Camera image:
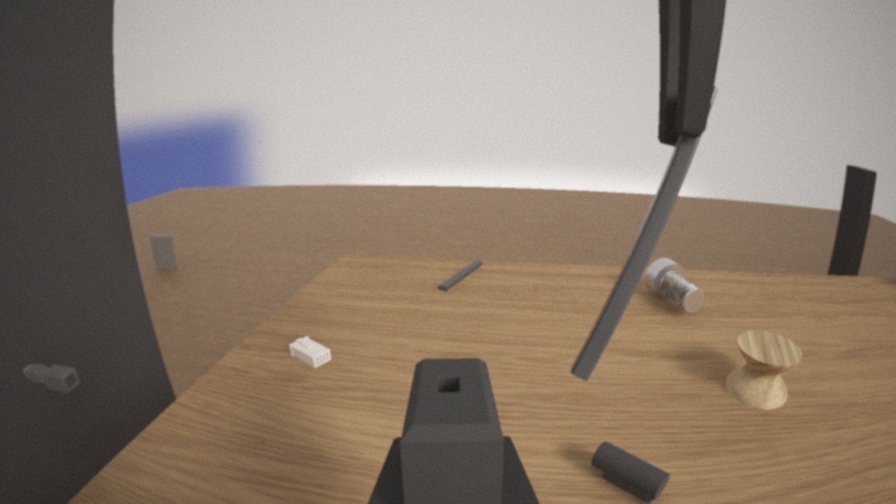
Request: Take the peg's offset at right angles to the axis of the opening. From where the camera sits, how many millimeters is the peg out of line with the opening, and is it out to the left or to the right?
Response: 27.2 mm, to the right
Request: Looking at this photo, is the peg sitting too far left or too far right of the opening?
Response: It's sitting too far right.
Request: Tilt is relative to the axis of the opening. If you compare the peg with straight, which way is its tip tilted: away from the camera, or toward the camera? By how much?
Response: Toward the camera, 5 degrees
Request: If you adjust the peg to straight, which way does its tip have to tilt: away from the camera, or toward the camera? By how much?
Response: Away from the camera, 5 degrees
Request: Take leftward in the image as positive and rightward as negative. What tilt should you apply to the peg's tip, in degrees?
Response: -26°
